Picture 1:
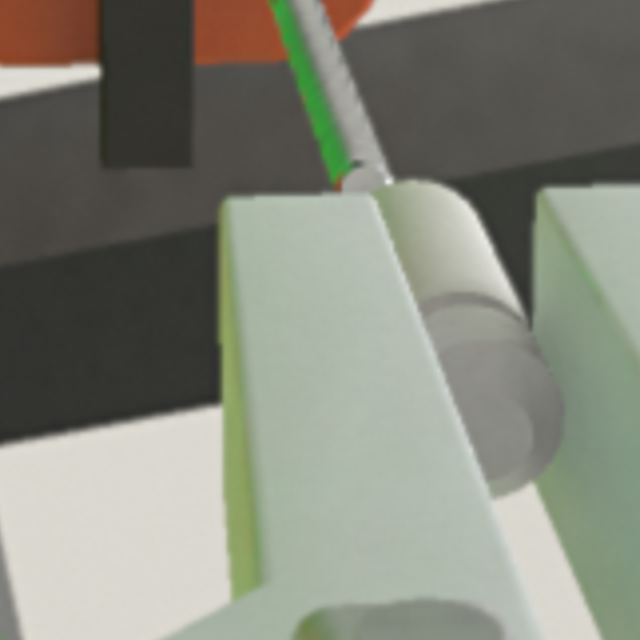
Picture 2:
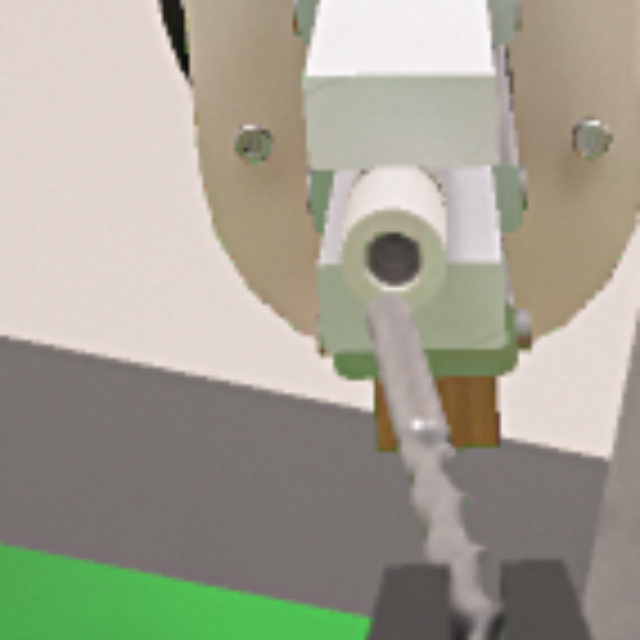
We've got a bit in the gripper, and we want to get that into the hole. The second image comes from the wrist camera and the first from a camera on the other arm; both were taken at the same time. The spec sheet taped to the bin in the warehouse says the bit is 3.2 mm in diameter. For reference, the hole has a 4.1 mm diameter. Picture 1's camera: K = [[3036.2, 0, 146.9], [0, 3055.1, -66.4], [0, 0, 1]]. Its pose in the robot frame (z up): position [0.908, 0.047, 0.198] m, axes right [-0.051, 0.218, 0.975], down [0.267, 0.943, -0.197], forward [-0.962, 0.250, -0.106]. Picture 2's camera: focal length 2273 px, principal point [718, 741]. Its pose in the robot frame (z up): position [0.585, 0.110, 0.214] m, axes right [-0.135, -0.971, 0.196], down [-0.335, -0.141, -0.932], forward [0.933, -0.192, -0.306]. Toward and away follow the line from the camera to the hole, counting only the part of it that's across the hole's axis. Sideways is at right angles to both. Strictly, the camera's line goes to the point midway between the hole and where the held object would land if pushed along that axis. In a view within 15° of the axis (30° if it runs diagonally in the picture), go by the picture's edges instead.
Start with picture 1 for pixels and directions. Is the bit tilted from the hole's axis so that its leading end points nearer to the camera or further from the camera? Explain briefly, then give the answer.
Leading end at [364, 188]
20 mm back along its center line: [313, 54]
If it were straight, that would be at [323, 83]
The difference has a component of 31.4 px nearer to the camera
At about 15.38 px/mm, that's 31.4 / 15.38 = 2.0 mm
Its back end leans asin(2.0 / 20) = 6° that way, so its leading end points further from the camera
=> further
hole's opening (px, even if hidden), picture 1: [410, 252]
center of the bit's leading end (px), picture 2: [388, 314]
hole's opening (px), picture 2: [394, 260]
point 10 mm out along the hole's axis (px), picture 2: [391, 295]
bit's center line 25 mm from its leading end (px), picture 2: [422, 434]
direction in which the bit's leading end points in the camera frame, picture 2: [-0.21, -0.46, 0.86]
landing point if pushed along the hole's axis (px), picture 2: [390, 274]
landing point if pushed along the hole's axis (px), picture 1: [391, 258]
